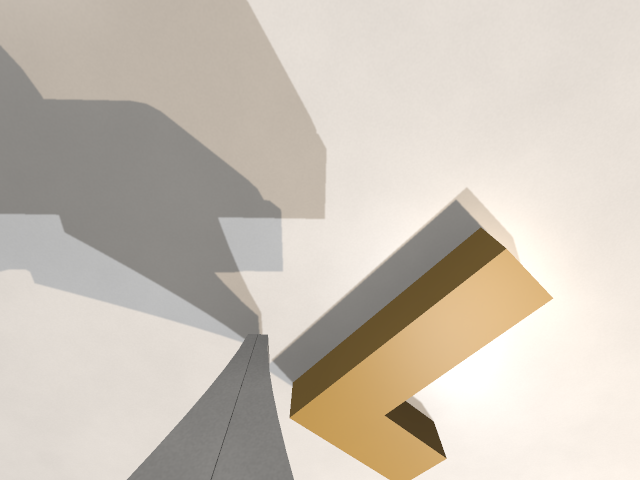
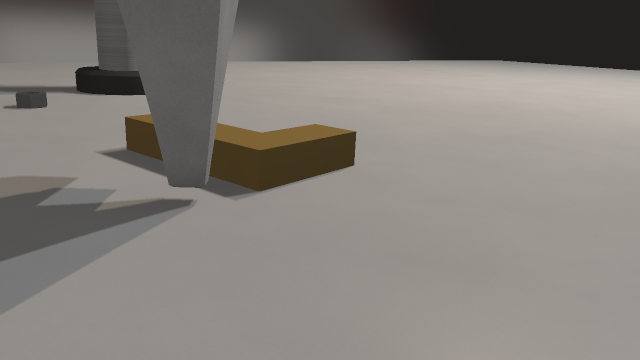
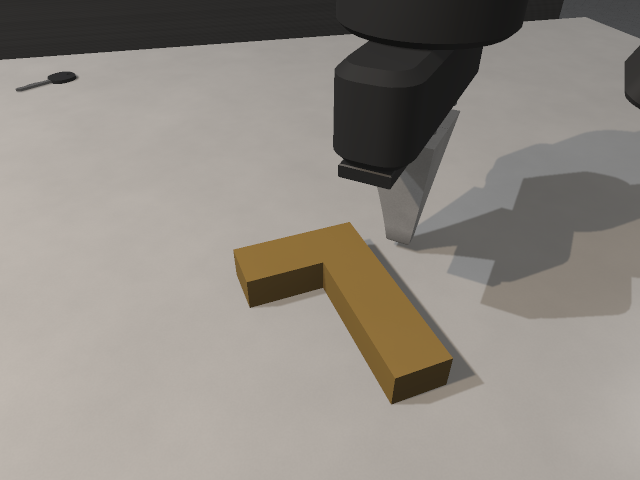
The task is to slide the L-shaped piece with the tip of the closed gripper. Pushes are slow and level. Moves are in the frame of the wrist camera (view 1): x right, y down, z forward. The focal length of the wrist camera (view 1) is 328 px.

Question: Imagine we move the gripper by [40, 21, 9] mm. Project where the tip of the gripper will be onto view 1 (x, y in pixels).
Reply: [361, 388]

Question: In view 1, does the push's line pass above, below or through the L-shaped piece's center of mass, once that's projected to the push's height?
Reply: Below it

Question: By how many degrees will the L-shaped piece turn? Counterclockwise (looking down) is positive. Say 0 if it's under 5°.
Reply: 23
